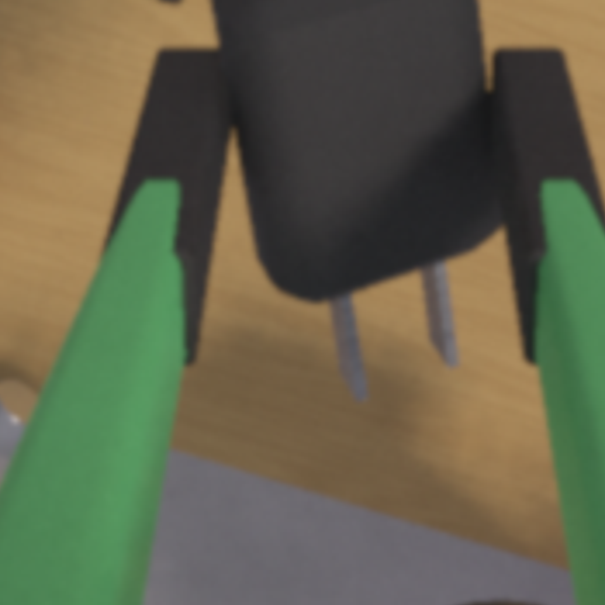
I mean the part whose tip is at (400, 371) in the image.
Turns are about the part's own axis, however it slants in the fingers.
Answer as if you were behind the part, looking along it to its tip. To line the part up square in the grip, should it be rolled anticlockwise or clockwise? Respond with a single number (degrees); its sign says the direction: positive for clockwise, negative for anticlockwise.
21
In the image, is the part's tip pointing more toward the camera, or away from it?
away
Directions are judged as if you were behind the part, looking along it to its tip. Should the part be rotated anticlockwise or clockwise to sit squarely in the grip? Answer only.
clockwise
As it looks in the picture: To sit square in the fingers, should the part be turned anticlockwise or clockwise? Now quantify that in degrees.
21° clockwise
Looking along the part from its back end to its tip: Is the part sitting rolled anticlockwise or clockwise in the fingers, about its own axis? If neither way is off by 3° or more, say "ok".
anticlockwise
